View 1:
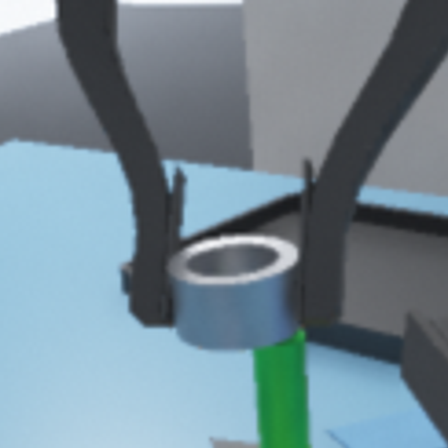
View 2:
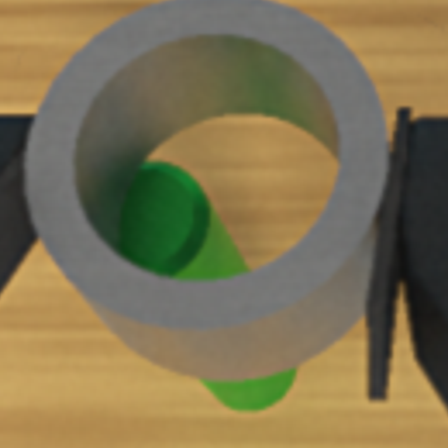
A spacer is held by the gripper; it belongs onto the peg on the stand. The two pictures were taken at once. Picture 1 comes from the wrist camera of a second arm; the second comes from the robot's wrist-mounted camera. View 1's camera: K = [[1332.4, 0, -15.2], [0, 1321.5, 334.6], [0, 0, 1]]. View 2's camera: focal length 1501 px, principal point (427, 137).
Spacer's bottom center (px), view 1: (239, 325)
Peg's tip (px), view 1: (277, 330)
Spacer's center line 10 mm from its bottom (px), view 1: (234, 276)
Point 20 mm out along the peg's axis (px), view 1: (271, 228)
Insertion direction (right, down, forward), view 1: [0.14, 0.92, 0.37]
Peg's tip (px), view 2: (141, 217)
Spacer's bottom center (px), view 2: (237, 223)
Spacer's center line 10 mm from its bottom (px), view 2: (214, 172)
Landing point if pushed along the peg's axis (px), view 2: (238, 225)
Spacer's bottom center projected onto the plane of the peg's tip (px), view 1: (239, 328)
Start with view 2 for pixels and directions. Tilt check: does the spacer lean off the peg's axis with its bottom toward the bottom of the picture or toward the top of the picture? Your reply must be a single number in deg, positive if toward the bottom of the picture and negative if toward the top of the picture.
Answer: 1
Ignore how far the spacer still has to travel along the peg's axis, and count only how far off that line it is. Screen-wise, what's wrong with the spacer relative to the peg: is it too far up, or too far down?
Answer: It's too far down on the screen.
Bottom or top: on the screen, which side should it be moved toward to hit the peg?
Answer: top
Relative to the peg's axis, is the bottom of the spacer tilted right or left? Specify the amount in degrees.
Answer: 1° left
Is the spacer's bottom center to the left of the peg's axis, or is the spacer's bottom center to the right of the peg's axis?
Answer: Right
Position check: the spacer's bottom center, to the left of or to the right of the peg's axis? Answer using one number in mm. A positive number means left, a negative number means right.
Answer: -7.2
